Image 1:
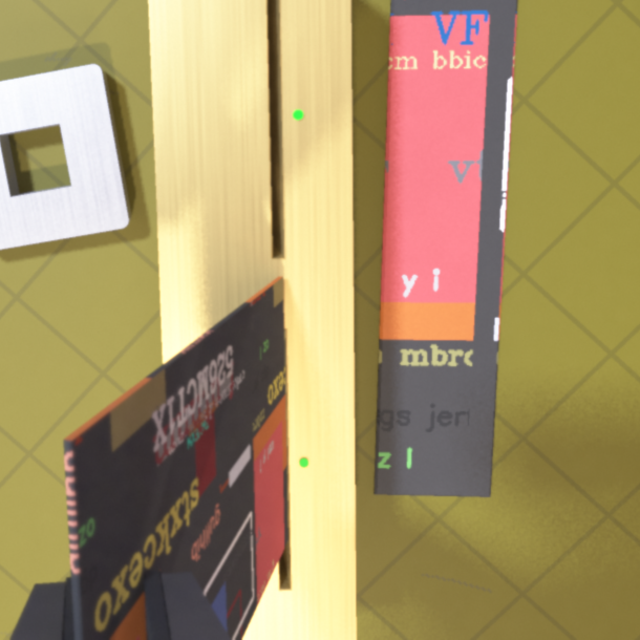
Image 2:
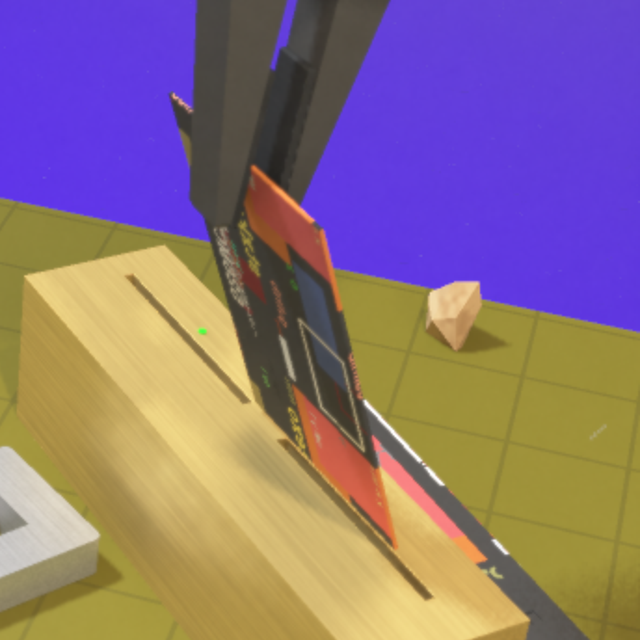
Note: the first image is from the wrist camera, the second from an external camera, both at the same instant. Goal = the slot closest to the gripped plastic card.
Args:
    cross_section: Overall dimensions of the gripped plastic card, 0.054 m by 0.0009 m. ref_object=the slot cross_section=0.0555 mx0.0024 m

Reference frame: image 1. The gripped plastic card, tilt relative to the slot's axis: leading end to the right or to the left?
right

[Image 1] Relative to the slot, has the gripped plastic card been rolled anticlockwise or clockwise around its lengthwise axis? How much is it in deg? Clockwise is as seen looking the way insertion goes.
0°

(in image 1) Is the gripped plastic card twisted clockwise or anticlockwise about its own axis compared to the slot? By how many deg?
0°

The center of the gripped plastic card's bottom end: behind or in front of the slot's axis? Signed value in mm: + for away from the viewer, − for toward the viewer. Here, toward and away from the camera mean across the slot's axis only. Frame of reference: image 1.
-11.4
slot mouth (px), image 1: (282, 462)
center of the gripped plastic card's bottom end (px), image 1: (283, 410)
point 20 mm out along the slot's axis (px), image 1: (296, 509)
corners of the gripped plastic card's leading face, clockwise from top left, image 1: (279, 283), (283, 283), (288, 532), (284, 531)
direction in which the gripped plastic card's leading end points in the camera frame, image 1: [0.40, -0.13, 0.91]
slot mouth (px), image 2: (352, 515)
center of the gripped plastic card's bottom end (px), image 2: (323, 472)
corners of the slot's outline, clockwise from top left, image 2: (277, 440), (286, 437), (435, 596), (425, 599)
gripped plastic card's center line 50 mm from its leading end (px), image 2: (278, 299)
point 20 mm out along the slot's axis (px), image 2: (366, 436)
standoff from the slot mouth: 2.3 mm
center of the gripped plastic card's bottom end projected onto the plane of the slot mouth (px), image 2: (322, 481)
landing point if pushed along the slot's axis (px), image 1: (282, 406)
